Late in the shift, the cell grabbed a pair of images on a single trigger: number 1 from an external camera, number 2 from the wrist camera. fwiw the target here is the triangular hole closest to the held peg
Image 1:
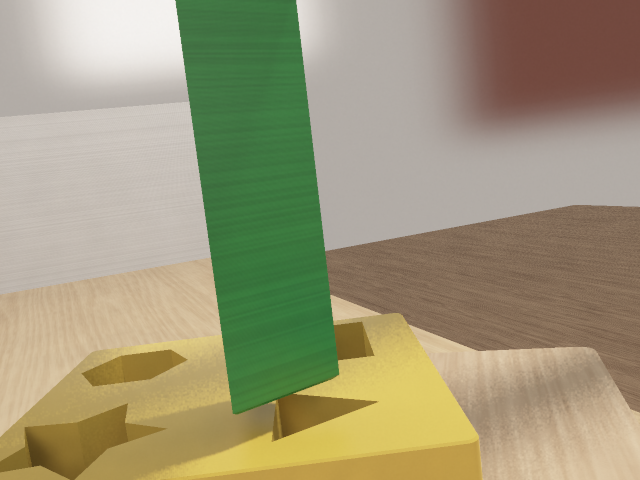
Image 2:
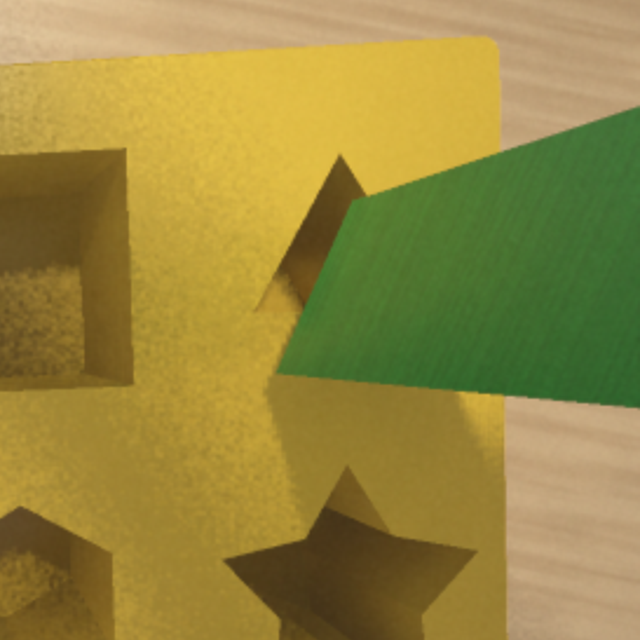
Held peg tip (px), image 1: (270, 388)
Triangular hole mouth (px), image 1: (309, 410)
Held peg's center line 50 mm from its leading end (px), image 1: (250, 239)
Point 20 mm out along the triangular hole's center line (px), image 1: (302, 352)
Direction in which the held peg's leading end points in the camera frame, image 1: [0.11, 0.98, 0.13]
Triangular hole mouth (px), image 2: (342, 257)
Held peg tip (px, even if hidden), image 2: (361, 308)
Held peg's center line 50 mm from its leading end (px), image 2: (505, 298)
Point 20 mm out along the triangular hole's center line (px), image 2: (386, 249)
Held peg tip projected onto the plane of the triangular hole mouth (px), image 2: (342, 310)
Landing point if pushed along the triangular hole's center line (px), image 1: (273, 414)
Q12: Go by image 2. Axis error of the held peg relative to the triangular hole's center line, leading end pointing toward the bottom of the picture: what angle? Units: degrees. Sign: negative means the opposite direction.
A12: 0
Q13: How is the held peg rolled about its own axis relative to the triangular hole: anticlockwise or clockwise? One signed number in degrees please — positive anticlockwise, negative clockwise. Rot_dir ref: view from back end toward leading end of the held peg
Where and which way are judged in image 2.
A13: +5
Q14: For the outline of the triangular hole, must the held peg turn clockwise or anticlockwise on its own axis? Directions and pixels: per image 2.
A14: Clockwise
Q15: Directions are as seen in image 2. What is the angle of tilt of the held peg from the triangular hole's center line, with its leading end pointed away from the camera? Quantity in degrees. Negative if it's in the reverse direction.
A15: 0
